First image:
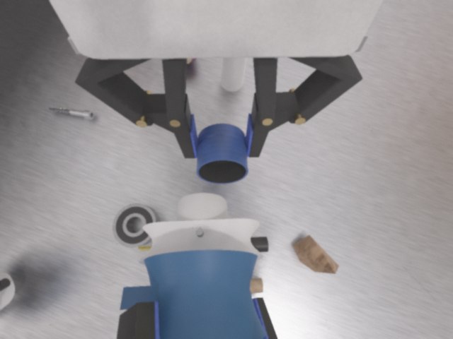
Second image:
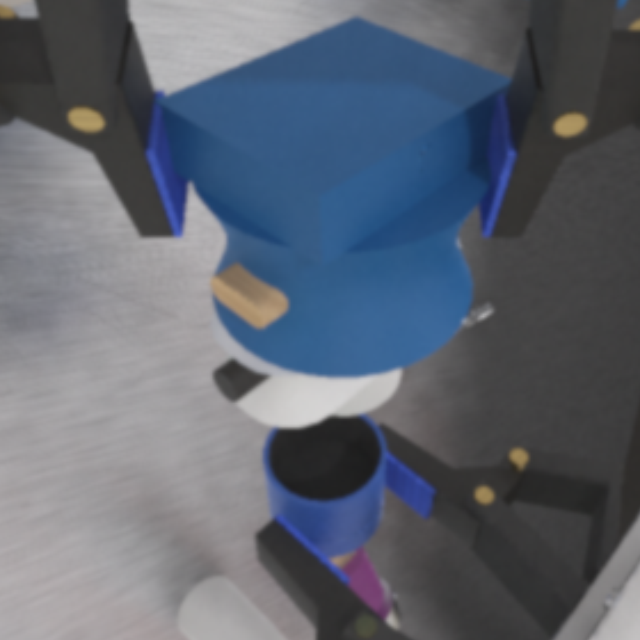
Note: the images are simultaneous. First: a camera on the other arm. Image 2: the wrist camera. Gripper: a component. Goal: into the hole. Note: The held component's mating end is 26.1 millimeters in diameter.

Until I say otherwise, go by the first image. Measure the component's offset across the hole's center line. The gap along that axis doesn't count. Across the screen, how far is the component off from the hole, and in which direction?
10.8 mm to the left
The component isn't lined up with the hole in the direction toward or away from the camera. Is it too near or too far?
Too far
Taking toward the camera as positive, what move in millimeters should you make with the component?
4.6 mm
